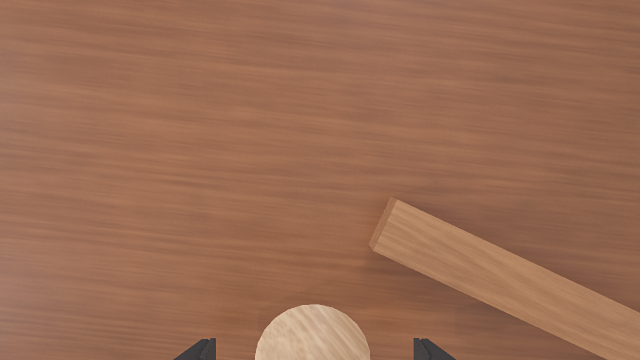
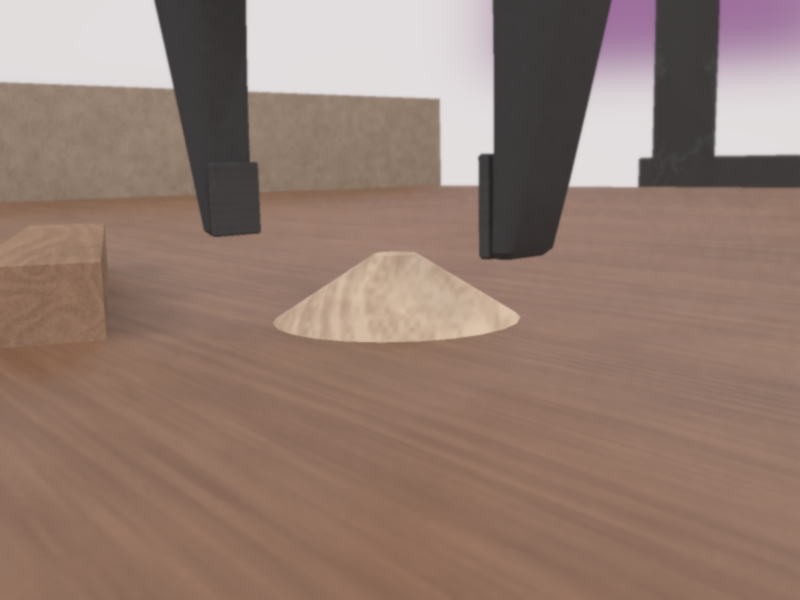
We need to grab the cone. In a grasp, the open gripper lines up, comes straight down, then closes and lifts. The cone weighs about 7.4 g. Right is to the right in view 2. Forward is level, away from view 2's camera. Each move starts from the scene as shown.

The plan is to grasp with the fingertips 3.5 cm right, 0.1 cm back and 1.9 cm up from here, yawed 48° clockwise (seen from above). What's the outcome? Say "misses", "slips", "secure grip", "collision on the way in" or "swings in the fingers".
misses

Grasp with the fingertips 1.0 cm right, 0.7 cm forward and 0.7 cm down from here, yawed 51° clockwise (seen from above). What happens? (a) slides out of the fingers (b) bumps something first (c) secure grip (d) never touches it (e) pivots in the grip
a

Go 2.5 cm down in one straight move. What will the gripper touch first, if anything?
The table
